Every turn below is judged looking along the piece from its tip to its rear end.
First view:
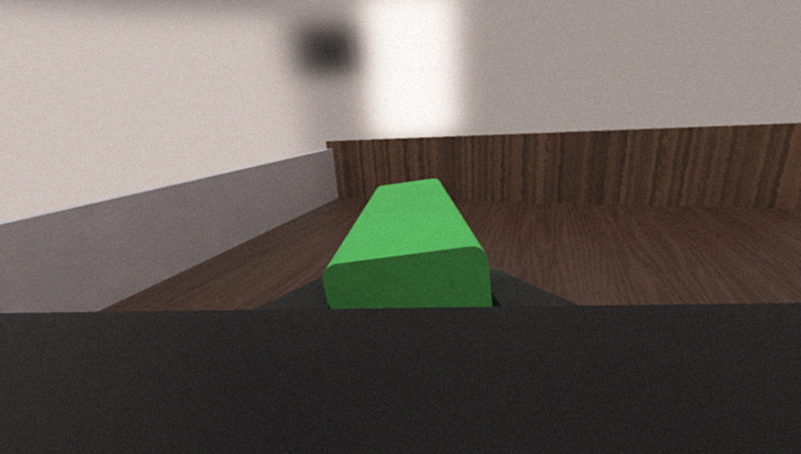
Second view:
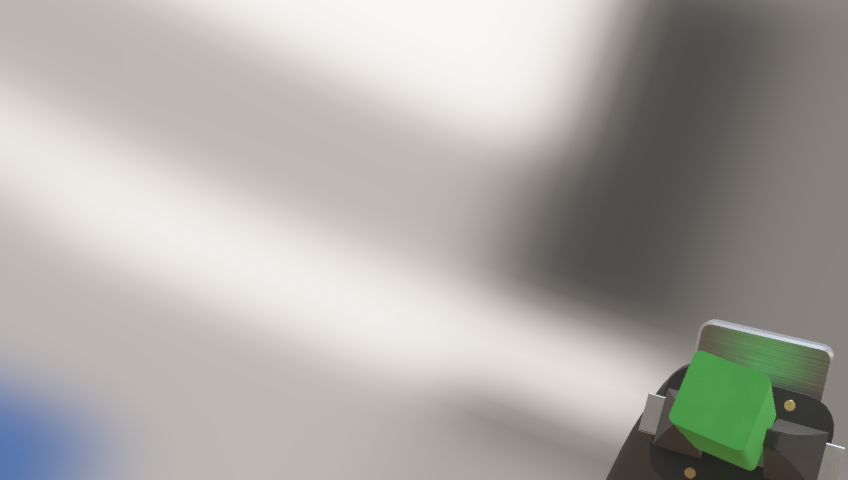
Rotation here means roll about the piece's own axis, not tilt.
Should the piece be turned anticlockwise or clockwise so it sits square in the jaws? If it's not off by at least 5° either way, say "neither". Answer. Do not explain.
Anticlockwise

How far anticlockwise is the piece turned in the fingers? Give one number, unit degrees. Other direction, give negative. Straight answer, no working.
-7
